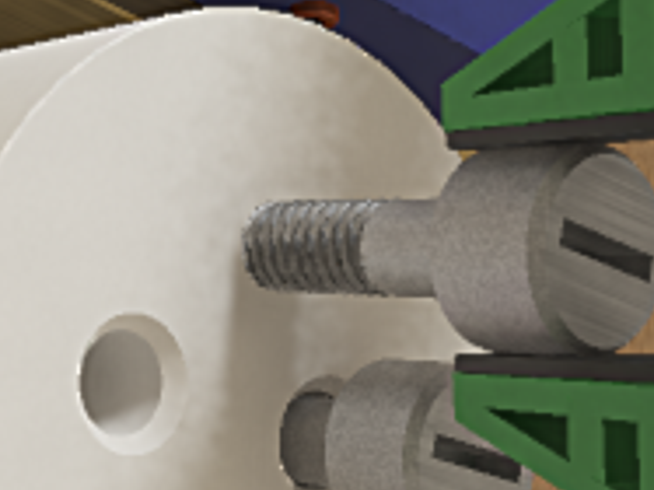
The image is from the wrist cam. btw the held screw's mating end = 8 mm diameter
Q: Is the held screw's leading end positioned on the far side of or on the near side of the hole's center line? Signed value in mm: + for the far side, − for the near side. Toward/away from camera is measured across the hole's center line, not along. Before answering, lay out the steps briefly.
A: Tip at (271, 246), hole at (133, 383)
Gap along the axis ≈ 0.3 mm
Pushed straight in, it lands at (268, 246)
Its miss has a component of 134.8 px to the far side
Scale that way ≈ 8.91 px/mm
Offset = 134.8 / 8.91 = 15.1 mm
=> 15.1
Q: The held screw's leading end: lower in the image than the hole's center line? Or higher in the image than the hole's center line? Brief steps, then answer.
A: Tip at (271, 246), hole at (133, 383)
Gap along the axis ≈ 0.3 mm
Pushed straight in, it lands at (268, 246)
Its miss has a component of 140.6 px toward the top of the picture
Scale that way ≈ 11.82 px/mm
Offset = 140.6 / 11.82 = 11.9 mm
=> Higher
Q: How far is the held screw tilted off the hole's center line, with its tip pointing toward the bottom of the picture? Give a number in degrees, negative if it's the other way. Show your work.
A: Tip at (271, 246)
20 mm back along its center line: (491, 249)
If it were straight, that would be at (487, 239)
The difference has a component of 9.3 px toward the bottom of the picture
At about 13.35 px/mm, that's 9.3 / 13.35 = 0.7 mm
Its tail end leans asin(0.7 / 20) = 2° that way, so its tip points toward the top of the picture
=> -2
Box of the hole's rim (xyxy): [91, 329, 174, 438]
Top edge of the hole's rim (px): (133, 329)
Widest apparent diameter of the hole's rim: 109 px
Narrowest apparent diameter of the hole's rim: 83 px
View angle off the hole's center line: 43°
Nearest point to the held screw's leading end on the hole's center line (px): (136, 384)
